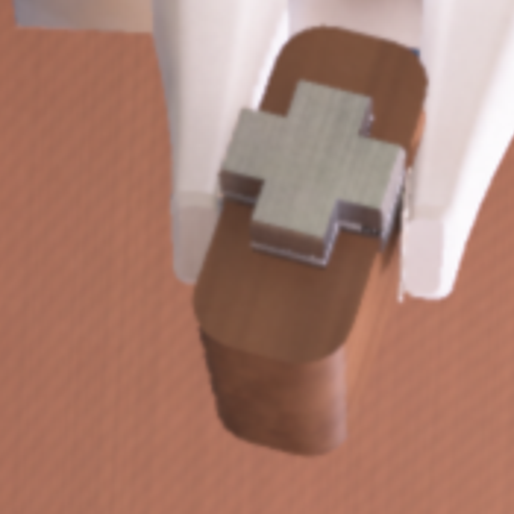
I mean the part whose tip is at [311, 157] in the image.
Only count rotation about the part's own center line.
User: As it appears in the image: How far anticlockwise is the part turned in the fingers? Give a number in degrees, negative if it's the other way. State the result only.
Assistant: -12
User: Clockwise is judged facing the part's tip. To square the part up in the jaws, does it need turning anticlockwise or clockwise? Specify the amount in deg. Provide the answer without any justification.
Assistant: Anticlockwise, 12°
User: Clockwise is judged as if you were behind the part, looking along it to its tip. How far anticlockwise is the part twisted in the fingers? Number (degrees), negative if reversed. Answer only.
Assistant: +12
